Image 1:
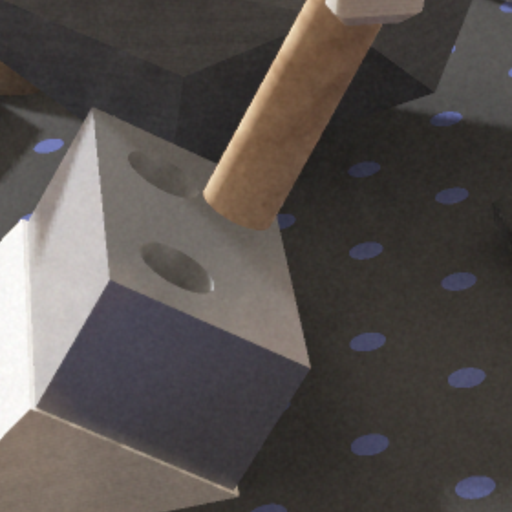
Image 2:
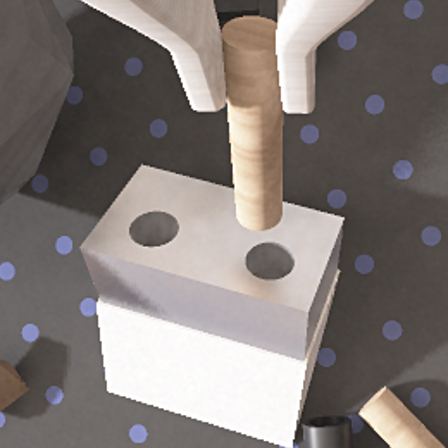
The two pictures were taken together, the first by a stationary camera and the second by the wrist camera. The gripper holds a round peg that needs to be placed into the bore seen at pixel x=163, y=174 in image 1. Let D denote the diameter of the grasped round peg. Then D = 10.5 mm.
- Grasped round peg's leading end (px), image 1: [237, 208]
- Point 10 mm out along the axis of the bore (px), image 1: [195, 119]
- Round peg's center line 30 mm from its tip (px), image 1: [336, 26]
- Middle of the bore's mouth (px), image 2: [154, 228]
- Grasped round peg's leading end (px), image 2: [259, 213]
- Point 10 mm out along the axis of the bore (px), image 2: [147, 199]
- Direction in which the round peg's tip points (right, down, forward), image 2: [-0.07, 0.59, 0.80]
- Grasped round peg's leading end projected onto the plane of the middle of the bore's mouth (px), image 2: [260, 242]
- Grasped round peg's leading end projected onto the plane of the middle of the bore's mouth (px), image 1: [202, 266]
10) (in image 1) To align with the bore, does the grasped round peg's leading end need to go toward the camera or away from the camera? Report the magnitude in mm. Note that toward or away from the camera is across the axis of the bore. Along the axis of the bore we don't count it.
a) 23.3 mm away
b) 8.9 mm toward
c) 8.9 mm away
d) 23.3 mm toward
a
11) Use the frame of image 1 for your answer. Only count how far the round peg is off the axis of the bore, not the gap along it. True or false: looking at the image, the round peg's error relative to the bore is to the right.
True
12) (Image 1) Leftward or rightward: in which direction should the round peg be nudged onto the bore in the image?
Leftward
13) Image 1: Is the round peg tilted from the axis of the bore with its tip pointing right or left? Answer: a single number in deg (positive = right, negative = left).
2
